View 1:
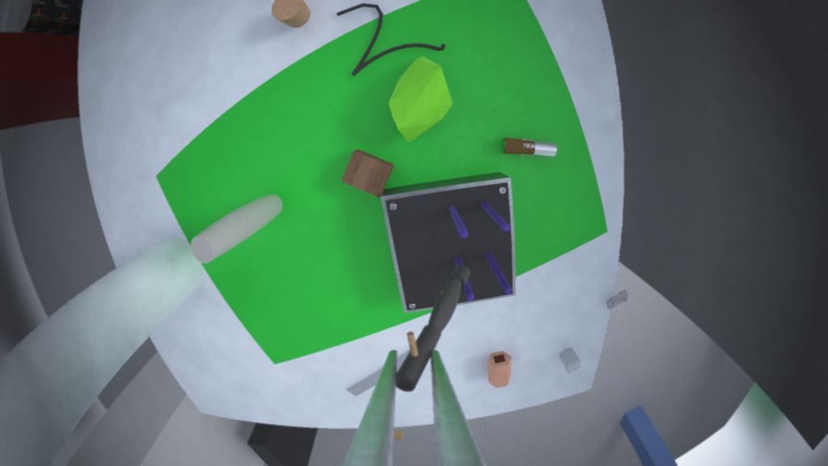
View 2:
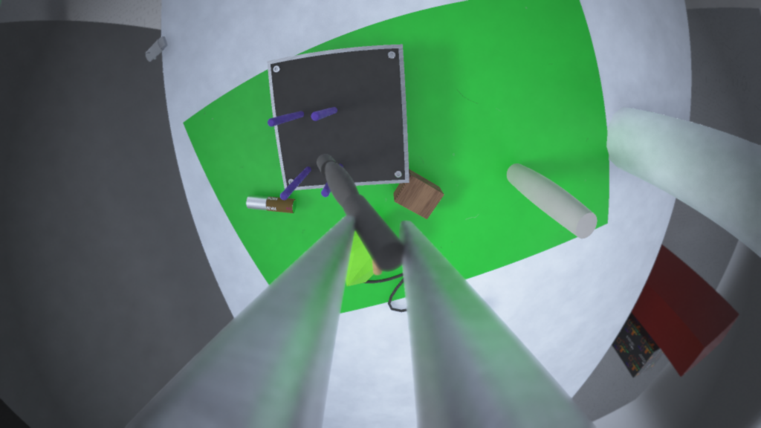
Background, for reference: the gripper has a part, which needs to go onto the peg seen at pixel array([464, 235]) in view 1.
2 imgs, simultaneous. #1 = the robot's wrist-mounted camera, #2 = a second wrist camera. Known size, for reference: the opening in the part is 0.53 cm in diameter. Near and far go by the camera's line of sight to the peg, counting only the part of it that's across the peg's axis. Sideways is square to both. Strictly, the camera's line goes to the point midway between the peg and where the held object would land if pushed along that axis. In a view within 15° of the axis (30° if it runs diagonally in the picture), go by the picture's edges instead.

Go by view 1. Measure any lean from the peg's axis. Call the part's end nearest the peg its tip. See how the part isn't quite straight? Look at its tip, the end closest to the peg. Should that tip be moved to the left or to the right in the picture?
Left
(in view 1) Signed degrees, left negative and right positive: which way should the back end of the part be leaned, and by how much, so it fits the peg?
+19°
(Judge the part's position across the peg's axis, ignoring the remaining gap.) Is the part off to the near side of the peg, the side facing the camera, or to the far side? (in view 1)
far
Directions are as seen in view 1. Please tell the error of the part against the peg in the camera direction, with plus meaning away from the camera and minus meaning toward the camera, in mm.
+19.1 mm
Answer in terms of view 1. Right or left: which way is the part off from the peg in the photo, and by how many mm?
Left, 8.9 mm
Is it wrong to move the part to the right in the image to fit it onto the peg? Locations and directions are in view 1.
No
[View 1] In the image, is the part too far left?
Yes
